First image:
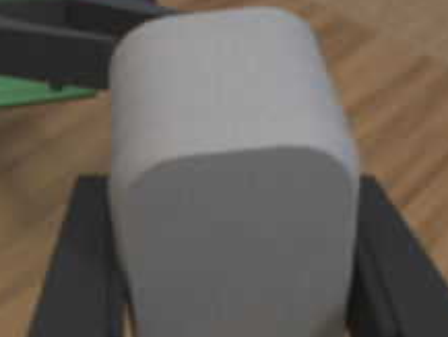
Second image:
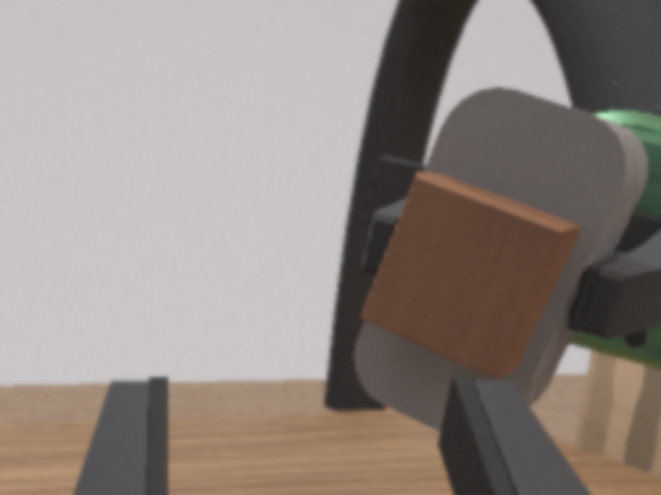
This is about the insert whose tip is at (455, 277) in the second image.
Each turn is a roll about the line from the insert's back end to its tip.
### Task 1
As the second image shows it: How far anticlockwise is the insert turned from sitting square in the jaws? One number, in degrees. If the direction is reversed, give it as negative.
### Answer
-7.3

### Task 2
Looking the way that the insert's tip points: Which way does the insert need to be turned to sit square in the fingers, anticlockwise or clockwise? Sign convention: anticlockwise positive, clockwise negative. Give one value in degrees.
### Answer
-7.3

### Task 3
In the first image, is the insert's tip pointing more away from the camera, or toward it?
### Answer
Away

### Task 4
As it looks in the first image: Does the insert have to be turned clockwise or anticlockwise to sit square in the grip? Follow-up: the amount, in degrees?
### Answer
Clockwise, 7.3°
